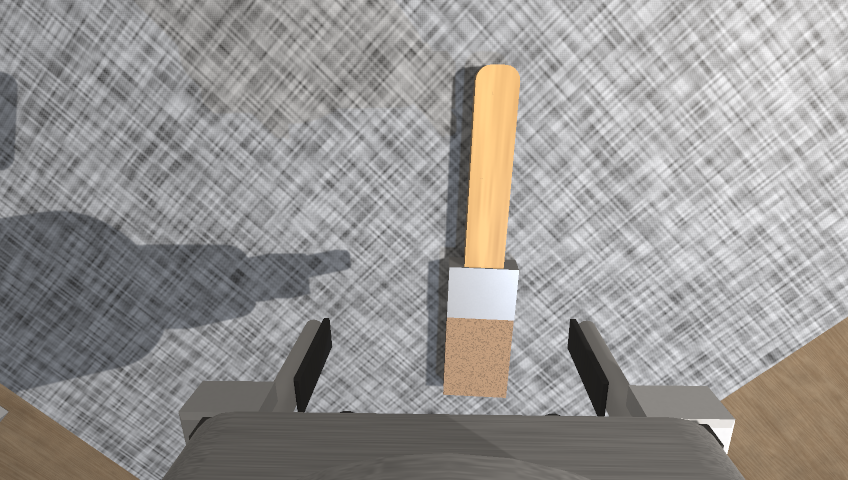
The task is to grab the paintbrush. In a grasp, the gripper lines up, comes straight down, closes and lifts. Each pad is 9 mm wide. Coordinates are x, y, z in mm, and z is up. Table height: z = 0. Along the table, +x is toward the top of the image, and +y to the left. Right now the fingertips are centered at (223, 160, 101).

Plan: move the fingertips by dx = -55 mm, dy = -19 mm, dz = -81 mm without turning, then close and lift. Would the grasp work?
No.

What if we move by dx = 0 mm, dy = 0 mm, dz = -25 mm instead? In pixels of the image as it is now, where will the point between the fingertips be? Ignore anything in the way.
(448, 292)
